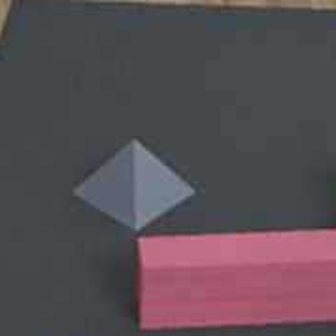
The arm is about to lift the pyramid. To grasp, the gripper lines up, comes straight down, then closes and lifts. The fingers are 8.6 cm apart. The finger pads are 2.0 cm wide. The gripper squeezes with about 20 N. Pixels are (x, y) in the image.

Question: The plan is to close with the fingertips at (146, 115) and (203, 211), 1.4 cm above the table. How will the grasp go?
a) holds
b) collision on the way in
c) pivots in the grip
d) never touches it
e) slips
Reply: e
